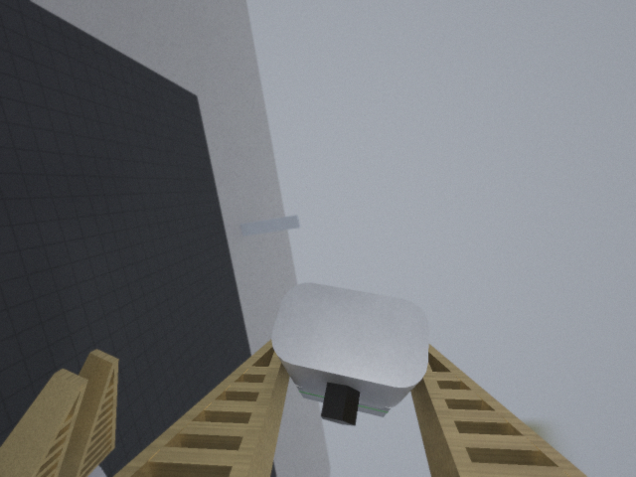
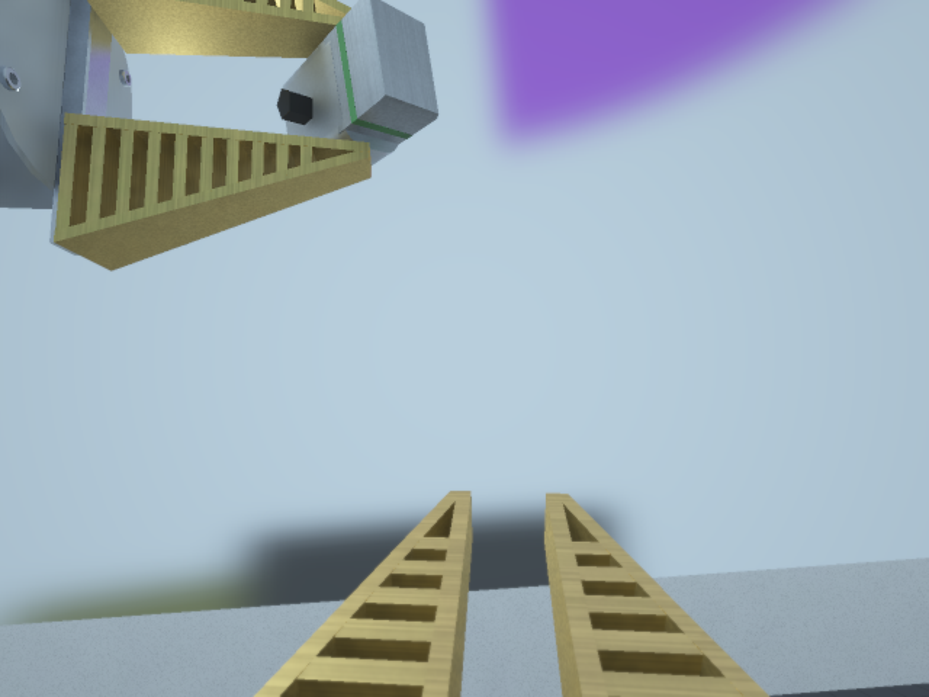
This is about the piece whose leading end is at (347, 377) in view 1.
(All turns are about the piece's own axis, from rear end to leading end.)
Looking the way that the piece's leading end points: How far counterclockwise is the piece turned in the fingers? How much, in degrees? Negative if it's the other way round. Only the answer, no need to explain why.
-10.3
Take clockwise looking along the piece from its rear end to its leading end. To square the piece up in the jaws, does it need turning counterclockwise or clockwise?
Counterclockwise
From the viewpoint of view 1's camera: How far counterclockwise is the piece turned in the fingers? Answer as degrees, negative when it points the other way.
-10.3
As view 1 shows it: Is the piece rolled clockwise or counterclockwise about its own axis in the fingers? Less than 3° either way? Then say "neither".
Clockwise
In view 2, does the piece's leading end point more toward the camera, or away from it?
Toward
